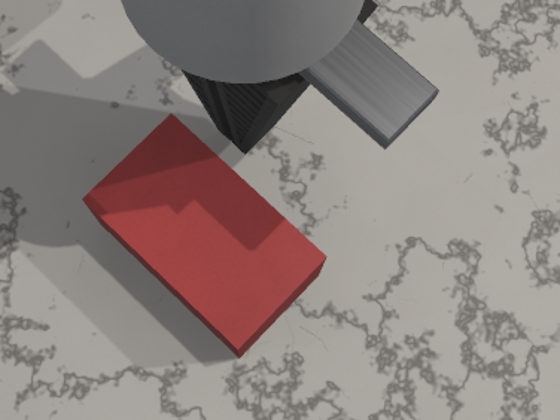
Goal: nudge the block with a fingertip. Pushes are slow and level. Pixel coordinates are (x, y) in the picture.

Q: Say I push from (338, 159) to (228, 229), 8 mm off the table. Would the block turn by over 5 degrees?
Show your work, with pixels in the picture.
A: In the picture, it goes mostly left.
The center of mass is at (206, 239). Projected to the push's height, it's at (207, 244).
The push's line passes through the center of mass.
Pushing left, through the center of mass, slides it with almost no turn.
Answer: No
